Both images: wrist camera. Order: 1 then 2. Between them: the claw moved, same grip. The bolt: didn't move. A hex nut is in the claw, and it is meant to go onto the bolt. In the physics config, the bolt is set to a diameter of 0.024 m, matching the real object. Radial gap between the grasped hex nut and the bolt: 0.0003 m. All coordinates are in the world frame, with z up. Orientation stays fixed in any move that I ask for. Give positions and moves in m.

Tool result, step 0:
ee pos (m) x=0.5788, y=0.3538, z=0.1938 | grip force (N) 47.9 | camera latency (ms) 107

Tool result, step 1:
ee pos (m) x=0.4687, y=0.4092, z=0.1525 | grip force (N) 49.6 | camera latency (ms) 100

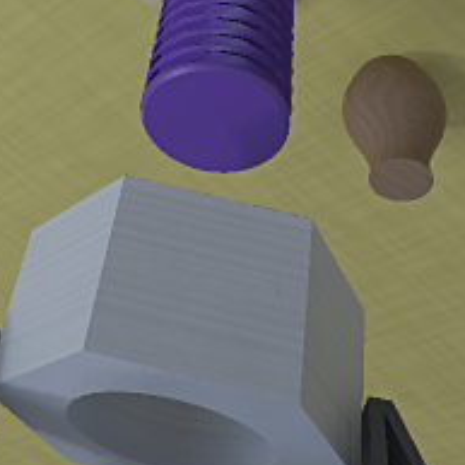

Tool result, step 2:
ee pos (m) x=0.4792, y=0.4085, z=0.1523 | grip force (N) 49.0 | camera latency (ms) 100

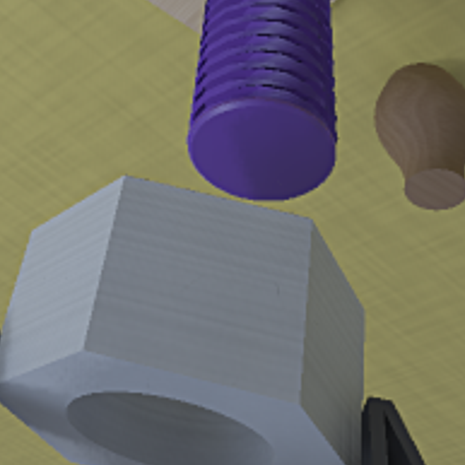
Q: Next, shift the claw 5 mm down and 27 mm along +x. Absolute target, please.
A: x=0.5062, y=0.4085, z=0.1473

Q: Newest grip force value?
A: 49.0 N

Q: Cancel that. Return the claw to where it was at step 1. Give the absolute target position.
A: x=0.4687, y=0.4092, z=0.1525
